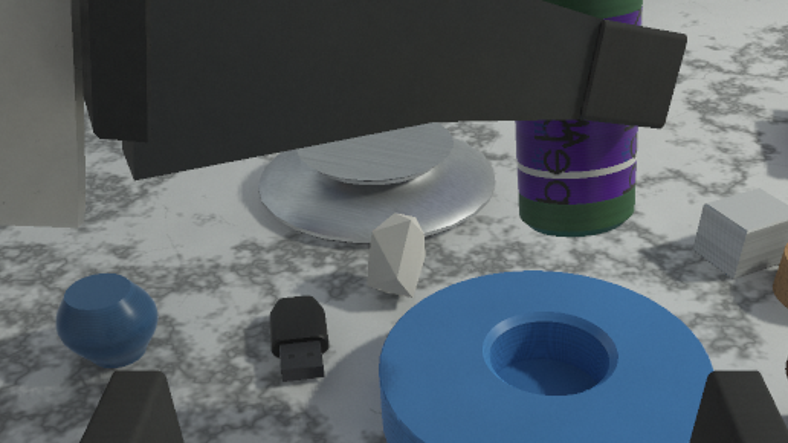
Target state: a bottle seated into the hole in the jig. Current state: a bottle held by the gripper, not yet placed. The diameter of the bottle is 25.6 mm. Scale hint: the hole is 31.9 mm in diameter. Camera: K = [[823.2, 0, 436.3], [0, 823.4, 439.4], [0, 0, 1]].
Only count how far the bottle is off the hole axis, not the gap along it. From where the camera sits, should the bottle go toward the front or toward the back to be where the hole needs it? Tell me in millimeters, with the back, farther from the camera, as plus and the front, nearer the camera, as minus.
+4.3 mm
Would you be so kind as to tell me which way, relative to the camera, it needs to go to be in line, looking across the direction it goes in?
Away from the camera
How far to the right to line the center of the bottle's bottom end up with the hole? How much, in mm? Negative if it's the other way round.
-2.6
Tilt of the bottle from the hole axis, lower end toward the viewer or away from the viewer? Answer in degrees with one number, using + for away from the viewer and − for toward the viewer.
-9
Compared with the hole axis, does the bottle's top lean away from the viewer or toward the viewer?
Away
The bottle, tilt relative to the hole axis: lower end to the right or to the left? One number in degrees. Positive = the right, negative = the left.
7
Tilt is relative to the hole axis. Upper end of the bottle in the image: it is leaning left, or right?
left
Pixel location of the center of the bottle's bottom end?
(576, 219)
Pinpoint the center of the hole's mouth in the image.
(549, 351)
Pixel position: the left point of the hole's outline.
(490, 345)
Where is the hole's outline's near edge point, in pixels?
(545, 390)
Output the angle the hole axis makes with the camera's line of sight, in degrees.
52 degrees
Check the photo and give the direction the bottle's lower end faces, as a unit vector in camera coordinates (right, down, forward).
[0.10, 0.82, 0.56]
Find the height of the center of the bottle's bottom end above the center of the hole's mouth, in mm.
41.4 mm
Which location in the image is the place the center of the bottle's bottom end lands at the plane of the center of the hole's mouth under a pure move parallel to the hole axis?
(558, 362)
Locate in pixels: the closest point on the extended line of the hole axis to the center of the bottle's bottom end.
(566, 209)
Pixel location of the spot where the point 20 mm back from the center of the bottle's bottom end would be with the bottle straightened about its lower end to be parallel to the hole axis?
(587, 133)
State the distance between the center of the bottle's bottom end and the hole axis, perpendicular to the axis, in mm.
5.0 mm
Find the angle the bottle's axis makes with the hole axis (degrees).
11 degrees
